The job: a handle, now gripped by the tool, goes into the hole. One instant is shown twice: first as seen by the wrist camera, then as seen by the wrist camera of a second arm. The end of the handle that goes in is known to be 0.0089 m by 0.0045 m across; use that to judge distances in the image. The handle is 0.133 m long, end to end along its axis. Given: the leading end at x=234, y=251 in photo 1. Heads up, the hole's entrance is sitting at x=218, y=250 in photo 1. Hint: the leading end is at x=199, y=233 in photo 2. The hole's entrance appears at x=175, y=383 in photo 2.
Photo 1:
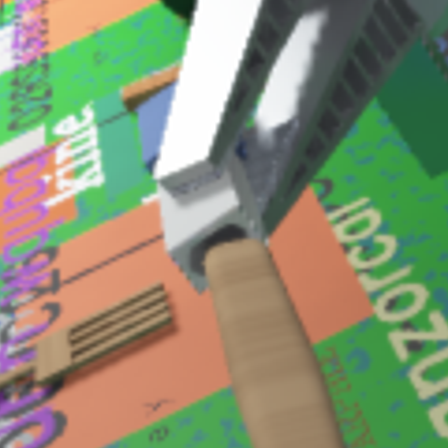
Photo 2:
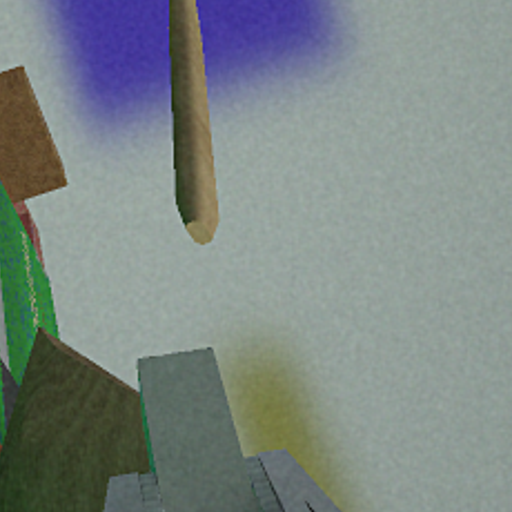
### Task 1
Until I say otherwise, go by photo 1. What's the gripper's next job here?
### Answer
Tilt the handle's tail end 11 degrees away from the camera, pivoting on its leading end. Turn it 24 degrees counterclockwise, as seen from its tail end. Move the handle 2.2 mm left and 8.6 mm away from the camera. Then slide it straight in.
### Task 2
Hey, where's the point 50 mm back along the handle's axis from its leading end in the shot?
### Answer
x=282, y=394
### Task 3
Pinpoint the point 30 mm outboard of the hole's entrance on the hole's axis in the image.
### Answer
x=243, y=353
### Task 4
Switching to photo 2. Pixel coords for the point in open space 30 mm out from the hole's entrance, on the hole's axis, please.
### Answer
x=137, y=210
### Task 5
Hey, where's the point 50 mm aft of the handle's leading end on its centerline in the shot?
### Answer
x=184, y=26
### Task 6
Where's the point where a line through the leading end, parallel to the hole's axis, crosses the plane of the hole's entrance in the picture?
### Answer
x=234, y=349
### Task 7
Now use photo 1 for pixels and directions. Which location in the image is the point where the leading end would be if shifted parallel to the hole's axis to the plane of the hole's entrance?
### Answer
x=219, y=196
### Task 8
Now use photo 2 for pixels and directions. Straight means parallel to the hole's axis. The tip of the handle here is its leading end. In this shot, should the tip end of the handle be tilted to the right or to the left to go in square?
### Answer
It should be tilted to the right.
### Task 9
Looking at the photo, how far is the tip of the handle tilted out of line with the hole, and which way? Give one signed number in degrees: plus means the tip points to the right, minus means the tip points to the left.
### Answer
-10°
